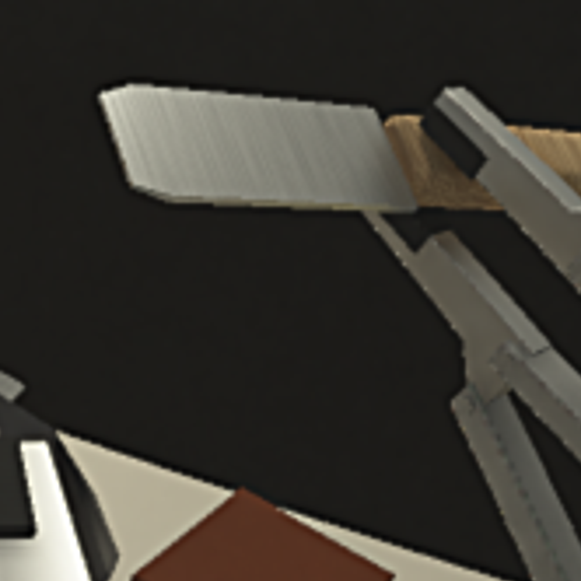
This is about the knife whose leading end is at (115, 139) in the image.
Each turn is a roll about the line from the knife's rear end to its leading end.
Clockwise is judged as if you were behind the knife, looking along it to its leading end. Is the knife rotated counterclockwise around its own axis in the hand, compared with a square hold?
Yes
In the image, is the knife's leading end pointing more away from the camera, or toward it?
Toward
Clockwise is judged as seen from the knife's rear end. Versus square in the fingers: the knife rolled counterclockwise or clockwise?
Counterclockwise
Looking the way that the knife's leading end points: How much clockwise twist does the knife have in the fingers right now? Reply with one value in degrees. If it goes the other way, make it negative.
-11
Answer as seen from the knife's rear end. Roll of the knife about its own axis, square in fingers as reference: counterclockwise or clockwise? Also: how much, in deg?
11° counterclockwise
